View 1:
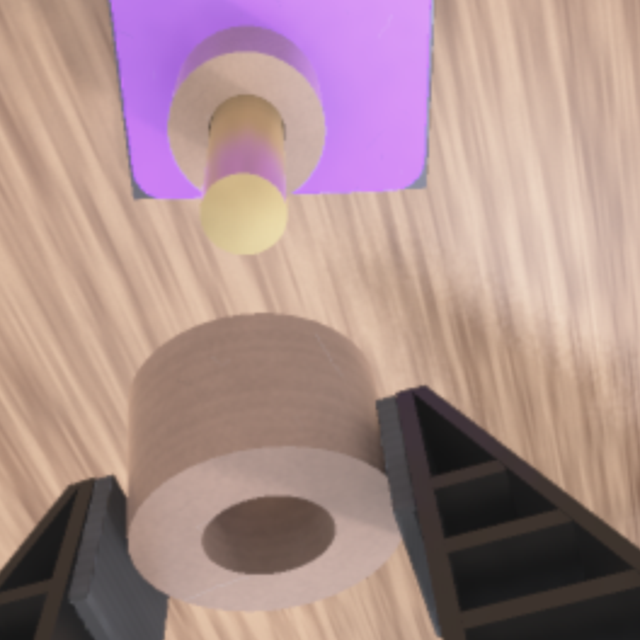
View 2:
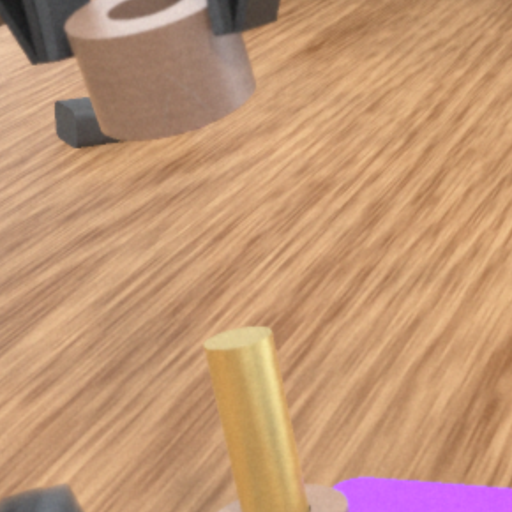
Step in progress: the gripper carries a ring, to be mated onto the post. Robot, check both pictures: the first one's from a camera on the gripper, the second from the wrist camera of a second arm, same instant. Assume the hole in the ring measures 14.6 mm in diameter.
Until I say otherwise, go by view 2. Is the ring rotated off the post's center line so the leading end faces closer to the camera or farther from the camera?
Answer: Farther
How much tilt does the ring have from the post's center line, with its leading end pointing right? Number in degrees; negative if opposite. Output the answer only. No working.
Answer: 5
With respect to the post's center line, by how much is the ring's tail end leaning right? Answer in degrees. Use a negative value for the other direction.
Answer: -5
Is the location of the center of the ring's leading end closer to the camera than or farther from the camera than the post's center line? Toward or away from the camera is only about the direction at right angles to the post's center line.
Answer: Closer
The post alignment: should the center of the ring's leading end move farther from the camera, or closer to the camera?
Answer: Farther
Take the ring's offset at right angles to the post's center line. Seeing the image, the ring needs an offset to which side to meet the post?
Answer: The right
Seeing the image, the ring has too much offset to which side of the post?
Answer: The left
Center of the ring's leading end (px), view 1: (253,403)
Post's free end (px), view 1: (243,215)
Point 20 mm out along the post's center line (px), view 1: (241,272)
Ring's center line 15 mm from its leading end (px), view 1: (264,502)
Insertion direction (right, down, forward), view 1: [-0.03, -0.56, 0.83]
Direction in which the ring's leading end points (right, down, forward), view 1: [-0.12, -0.73, 0.67]
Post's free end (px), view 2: (237,337)
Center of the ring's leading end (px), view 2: (178,105)
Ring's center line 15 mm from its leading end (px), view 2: (154,29)
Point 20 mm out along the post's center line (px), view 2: (216,241)
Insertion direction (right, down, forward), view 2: [0.17, 0.94, 0.31]
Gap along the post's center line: 48 mm
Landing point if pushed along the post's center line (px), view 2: (231,345)
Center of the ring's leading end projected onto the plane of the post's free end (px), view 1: (255,238)
